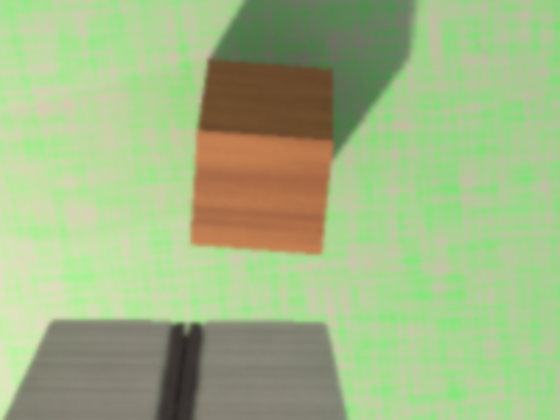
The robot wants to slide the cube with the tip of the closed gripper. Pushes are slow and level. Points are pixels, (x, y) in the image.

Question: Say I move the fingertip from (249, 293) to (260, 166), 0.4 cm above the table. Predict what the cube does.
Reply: It slides along with almost no turn.

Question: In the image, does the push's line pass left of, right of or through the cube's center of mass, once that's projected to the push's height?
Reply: Through it

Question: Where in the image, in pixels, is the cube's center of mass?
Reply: (263, 154)
